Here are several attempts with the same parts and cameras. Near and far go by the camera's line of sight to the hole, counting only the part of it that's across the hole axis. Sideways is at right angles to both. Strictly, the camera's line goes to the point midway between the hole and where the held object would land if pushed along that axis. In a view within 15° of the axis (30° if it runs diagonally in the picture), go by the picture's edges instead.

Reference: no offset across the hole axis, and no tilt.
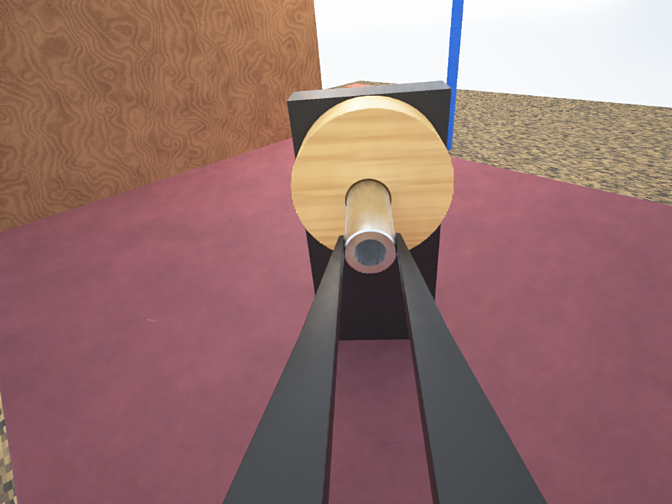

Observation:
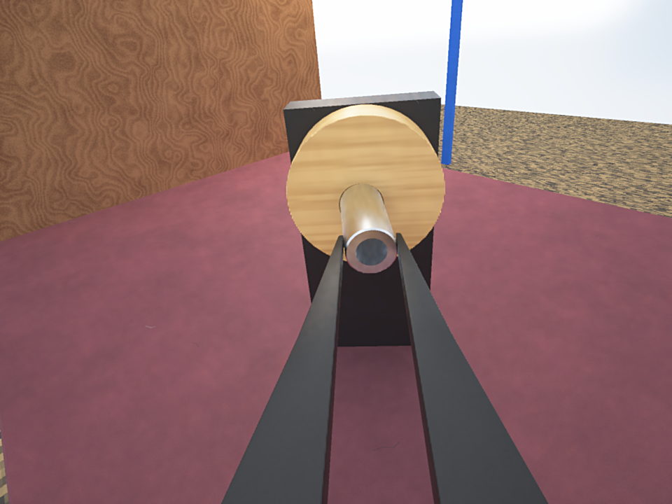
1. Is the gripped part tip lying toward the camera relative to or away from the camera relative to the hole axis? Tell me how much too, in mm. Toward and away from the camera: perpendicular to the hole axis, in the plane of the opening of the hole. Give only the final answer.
toward, 2.7 mm
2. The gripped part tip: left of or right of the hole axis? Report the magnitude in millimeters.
left, 0.1 mm
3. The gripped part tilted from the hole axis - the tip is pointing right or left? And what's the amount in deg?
left, 5°
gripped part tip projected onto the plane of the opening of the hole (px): [361, 200]

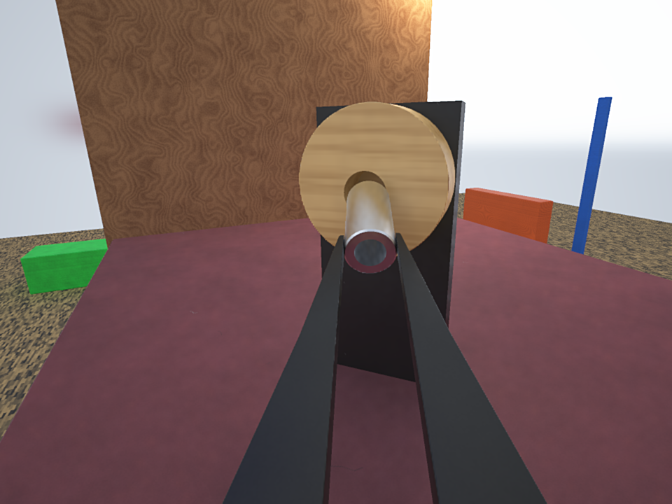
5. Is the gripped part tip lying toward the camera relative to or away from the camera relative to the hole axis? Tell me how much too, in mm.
toward, 2.7 mm
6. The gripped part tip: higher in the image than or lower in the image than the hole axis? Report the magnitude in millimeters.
lower, 4.3 mm
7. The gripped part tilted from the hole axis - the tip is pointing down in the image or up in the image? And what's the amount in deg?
up, 23°
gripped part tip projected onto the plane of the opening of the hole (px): [372, 198]

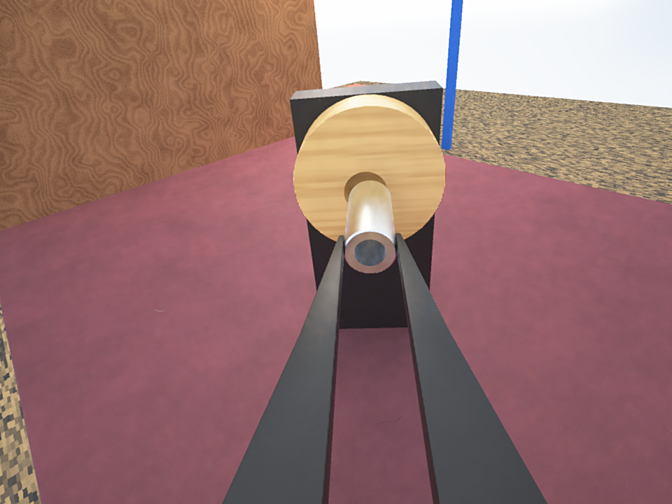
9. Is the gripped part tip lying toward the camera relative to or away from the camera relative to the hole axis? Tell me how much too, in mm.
toward, 2.5 mm
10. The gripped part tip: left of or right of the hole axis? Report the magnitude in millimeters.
right, 2.2 mm
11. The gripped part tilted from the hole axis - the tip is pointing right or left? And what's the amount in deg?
right, 1°
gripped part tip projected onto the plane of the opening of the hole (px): [369, 188]

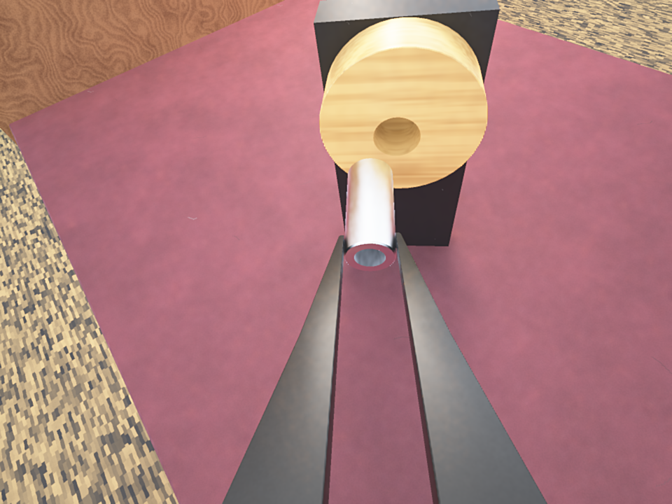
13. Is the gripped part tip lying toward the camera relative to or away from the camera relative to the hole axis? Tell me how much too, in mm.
away, 4.3 mm
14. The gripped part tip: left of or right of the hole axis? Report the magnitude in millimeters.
left, 12.9 mm
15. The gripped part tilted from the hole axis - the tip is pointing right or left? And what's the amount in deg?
left, 3°
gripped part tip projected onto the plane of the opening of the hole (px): [372, 143]

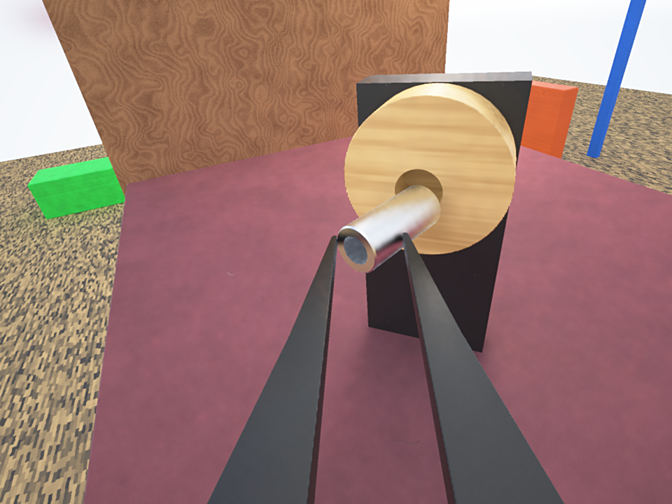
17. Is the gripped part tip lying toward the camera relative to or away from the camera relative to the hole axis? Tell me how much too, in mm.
away, 2.9 mm
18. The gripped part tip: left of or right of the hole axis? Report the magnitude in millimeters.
right, 4.3 mm
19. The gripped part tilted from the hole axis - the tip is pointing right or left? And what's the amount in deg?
right, 19°
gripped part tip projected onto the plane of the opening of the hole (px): [423, 200]

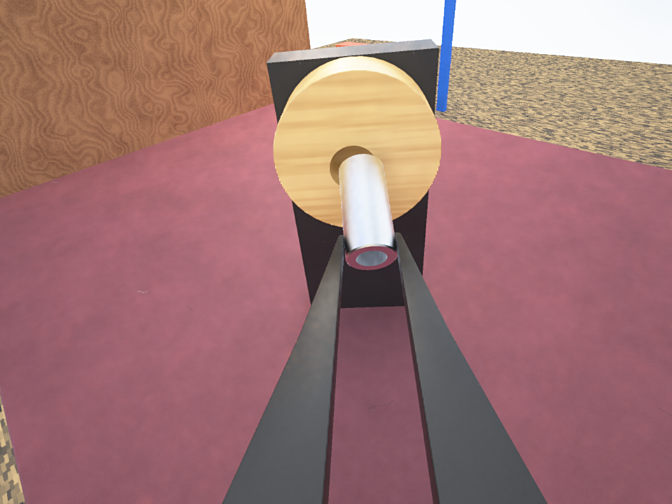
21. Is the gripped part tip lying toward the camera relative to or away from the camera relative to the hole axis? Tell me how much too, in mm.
toward, 2.6 mm
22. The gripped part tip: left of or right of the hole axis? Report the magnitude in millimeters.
right, 4.0 mm
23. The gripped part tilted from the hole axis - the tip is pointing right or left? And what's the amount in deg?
left, 4°
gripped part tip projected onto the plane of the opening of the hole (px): [360, 163]
